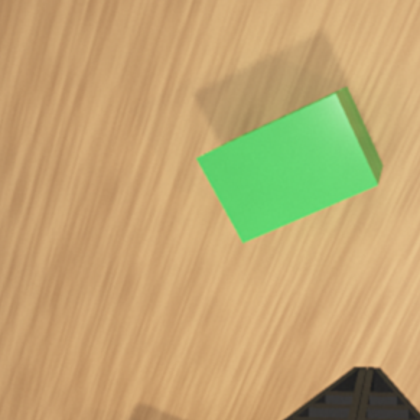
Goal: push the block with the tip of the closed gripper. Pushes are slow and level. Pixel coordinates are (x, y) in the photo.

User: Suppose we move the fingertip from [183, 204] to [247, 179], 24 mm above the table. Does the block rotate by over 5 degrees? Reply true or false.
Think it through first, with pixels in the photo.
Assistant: In the photo, it goes mostly right.
The center of mass is at [296, 162].
The push's line passes through the center of mass.
Pushing right, through the center of mass, slides it with almost no turn.
Answer: false
